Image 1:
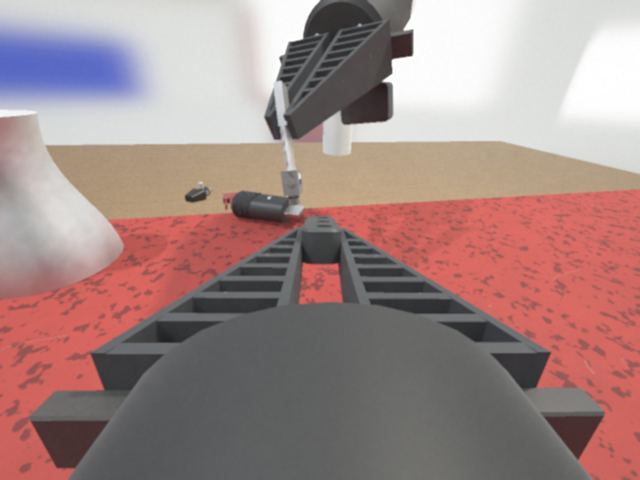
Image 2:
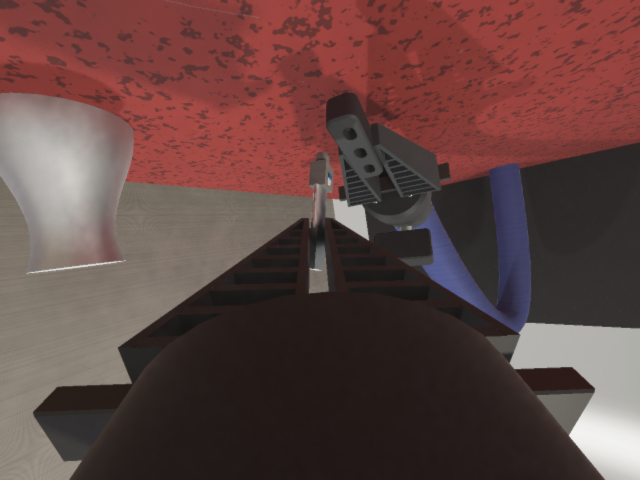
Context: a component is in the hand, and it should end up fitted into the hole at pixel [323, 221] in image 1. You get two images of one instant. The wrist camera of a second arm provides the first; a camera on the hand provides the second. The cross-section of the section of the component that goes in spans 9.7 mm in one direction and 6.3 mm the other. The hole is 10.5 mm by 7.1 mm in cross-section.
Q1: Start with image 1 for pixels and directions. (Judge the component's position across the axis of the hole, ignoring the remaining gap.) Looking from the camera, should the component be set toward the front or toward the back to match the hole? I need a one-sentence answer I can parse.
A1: It should be set toward the front.

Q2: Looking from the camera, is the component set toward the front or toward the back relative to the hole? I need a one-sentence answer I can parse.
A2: It is set toward the back.

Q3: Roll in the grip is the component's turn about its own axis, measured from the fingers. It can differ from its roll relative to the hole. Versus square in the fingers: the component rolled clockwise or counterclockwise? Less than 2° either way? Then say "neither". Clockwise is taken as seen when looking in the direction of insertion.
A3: counterclockwise

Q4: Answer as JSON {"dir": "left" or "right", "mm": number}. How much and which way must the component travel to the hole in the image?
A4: {"dir": "right", "mm": 16.6}

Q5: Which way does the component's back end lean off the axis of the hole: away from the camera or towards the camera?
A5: towards

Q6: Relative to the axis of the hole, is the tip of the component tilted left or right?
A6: right
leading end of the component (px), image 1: (295, 204)
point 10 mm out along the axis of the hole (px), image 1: (323, 203)
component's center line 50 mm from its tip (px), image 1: (284, 116)
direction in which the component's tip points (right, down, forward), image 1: [0.09, 0.96, 0.27]
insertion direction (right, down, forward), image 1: [-0.02, 0.99, 0.17]
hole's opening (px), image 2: (360, 153)
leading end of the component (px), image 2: (323, 155)
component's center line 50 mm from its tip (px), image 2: (317, 239)
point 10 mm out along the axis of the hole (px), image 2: (361, 167)
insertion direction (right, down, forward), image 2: [0.01, -0.95, 0.33]
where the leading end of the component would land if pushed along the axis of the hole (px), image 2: (323, 143)
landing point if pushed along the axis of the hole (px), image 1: (295, 217)
